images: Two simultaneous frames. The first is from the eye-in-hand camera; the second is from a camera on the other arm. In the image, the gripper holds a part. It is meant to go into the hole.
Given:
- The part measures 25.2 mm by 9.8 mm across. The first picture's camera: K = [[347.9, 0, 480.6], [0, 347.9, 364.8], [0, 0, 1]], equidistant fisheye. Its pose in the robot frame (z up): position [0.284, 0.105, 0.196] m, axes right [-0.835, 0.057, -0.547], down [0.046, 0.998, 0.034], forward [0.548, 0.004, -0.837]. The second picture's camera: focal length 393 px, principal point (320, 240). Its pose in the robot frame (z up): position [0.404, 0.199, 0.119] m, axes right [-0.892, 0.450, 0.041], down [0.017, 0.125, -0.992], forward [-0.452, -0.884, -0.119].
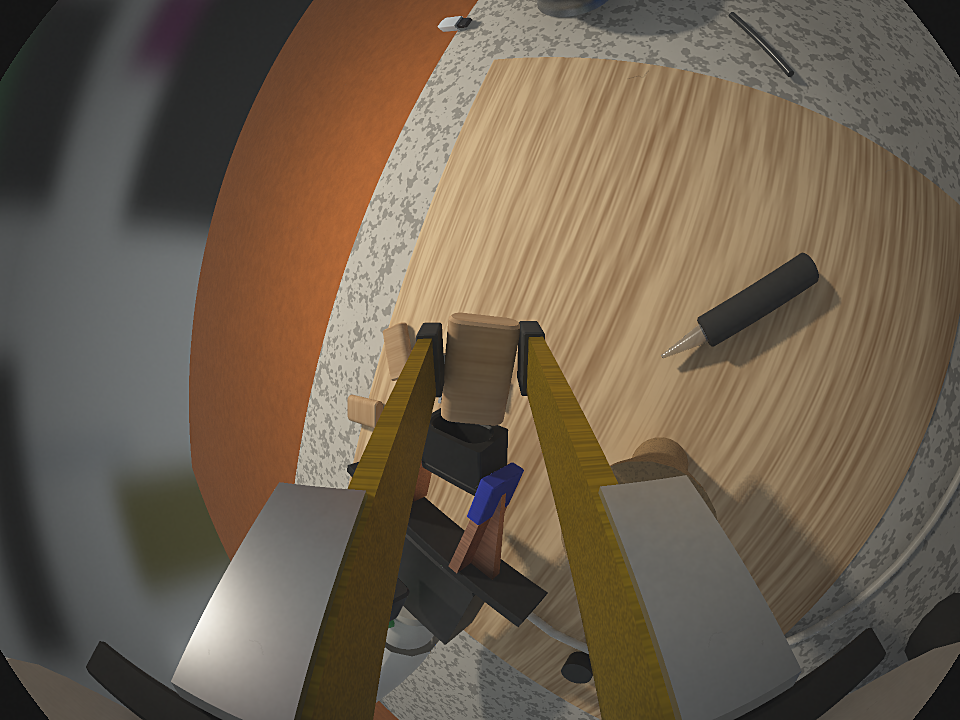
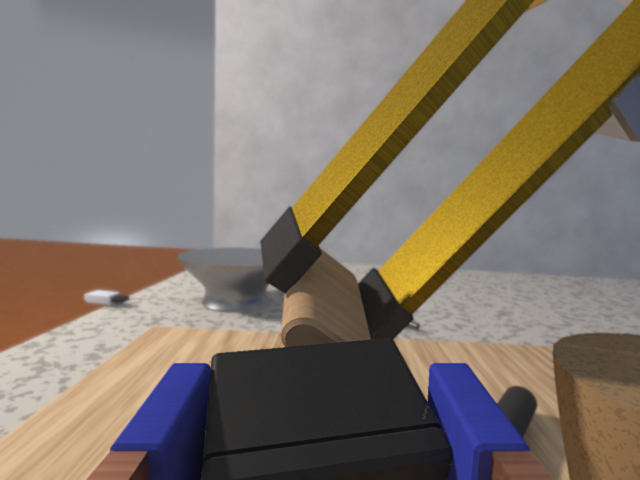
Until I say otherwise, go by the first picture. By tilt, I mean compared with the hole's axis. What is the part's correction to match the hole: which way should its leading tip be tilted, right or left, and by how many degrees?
Right, 7 degrees
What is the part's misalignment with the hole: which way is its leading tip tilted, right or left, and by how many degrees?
Left, 7 degrees
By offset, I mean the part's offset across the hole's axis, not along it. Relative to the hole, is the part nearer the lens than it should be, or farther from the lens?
Nearer
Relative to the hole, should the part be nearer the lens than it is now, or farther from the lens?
Farther
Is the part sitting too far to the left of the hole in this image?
No
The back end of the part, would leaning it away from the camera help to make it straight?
Yes
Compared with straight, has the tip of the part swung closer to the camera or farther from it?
farther
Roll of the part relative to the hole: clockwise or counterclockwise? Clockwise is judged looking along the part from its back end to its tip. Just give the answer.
Counterclockwise
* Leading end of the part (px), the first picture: (472, 418)
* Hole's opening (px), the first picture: (461, 426)
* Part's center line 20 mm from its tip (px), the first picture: (477, 374)
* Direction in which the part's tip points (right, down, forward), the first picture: [-0.12, 0.88, 0.46]
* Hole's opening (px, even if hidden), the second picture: (305, 384)
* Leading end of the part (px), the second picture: (330, 357)
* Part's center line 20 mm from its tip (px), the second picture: (326, 306)
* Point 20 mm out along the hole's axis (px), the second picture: (293, 324)
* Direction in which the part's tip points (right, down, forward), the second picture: [0.03, 0.40, -0.91]
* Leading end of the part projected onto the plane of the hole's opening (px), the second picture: (337, 380)
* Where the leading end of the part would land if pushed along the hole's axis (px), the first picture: (472, 432)
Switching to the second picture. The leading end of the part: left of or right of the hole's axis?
Right
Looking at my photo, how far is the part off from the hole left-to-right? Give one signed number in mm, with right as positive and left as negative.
+6.5 mm
